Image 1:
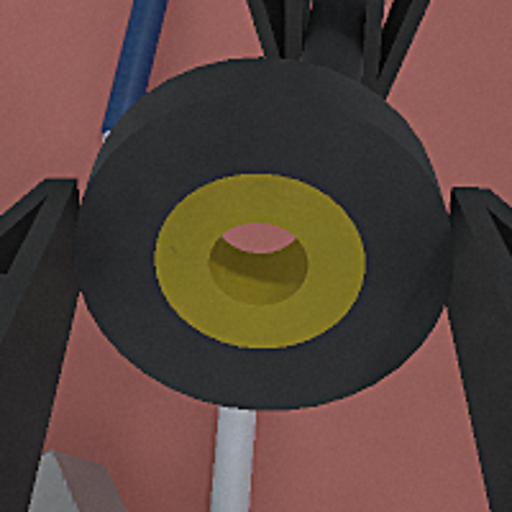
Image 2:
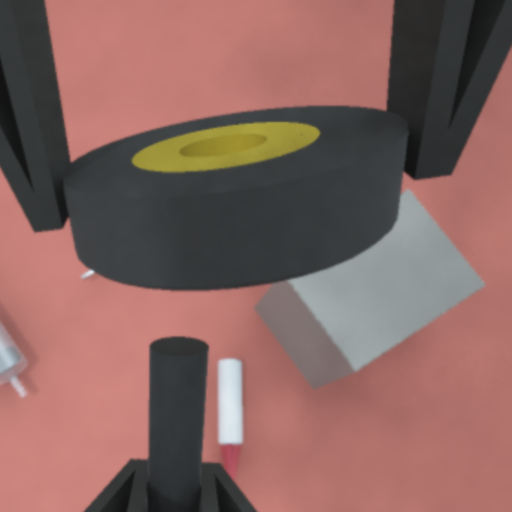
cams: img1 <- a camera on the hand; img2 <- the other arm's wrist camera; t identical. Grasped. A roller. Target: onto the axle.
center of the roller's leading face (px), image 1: (258, 215)
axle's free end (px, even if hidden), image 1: (318, 157)
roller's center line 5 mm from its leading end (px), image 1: (258, 239)
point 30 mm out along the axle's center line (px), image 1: (293, 339)
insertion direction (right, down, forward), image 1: [0.25, -0.57, 0.78]
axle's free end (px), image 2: (179, 346)
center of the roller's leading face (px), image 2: (225, 228)
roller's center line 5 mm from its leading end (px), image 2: (223, 186)
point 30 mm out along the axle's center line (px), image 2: (187, 112)
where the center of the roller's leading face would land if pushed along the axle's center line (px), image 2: (217, 357)
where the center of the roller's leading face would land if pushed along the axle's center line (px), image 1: (276, 124)
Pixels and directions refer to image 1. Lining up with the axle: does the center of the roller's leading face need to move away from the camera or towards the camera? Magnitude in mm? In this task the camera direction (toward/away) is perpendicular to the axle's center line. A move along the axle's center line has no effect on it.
3.9 mm away
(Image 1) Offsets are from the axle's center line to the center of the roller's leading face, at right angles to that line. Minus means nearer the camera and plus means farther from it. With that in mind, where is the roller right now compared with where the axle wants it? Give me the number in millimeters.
-3.9 mm
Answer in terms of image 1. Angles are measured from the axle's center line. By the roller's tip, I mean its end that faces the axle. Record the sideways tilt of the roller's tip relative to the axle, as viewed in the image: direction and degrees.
Left, 6°
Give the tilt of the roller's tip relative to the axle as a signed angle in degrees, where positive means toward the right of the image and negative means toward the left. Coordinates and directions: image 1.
-6°
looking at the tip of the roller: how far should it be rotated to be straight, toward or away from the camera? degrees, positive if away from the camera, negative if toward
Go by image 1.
-10°
